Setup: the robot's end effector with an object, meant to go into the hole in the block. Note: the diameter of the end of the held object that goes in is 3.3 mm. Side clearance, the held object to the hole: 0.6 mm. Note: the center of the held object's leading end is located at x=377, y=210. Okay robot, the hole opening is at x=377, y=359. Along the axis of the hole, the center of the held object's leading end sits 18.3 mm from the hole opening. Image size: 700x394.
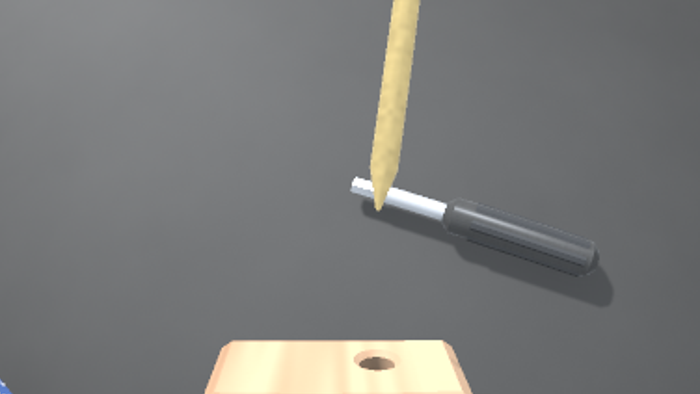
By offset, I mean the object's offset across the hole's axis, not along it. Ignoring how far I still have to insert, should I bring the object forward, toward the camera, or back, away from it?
I should bring it forward.

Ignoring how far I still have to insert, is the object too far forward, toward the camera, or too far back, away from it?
It's too far back.

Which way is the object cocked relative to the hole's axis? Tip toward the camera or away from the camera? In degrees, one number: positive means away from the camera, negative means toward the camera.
-19

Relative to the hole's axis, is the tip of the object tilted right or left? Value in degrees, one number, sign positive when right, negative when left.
-7

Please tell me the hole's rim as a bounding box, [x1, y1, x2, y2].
[359, 351, 395, 367]

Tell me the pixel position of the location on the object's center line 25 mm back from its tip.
x=404, y=14

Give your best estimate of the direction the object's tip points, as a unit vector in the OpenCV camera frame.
[-0.15, 0.99, -0.04]

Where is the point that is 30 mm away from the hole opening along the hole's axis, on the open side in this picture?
x=381, y=109

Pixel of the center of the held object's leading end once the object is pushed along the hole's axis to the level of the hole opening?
x=375, y=354

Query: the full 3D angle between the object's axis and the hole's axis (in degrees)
20°
